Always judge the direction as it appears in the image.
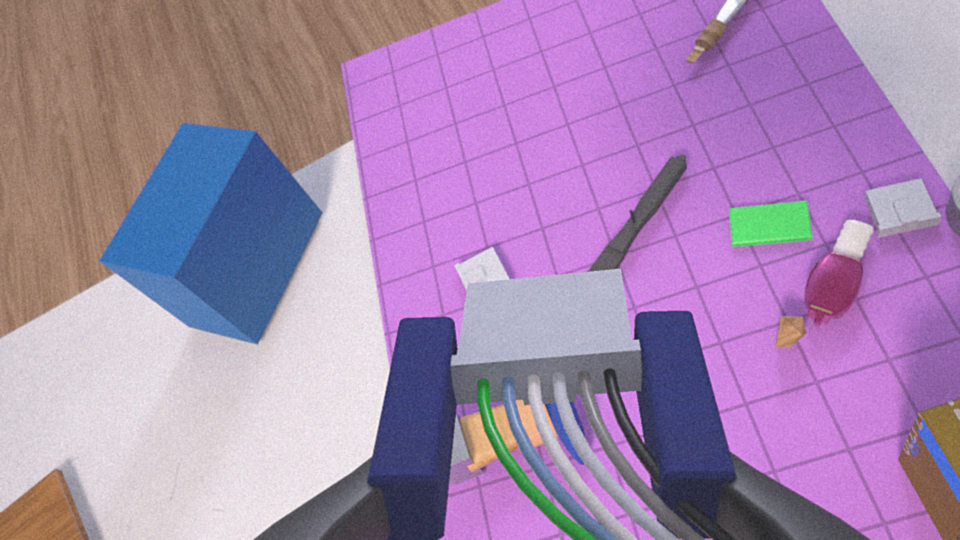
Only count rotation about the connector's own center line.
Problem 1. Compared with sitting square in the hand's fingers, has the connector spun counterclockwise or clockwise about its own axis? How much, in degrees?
Counterclockwise, 5.0°
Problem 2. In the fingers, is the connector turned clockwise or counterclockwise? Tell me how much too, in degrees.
Counterclockwise, 5.0°
